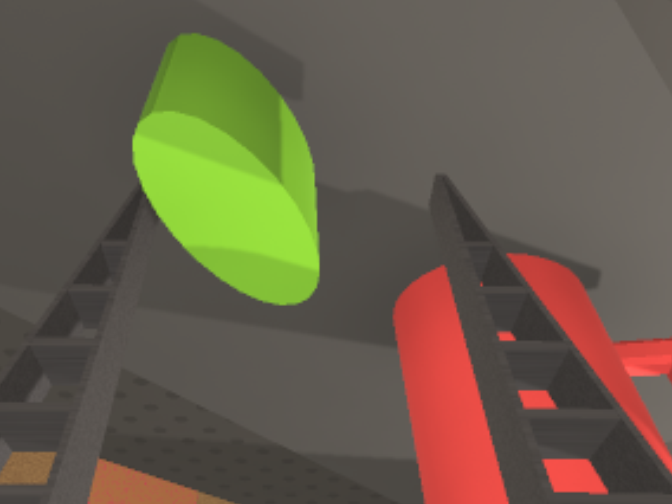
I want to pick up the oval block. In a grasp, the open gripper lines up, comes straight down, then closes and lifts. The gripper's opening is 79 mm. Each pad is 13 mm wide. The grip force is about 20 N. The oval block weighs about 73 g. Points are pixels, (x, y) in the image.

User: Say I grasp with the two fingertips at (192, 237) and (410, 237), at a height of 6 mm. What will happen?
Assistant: A finger catches its edge, and pushes it aside.
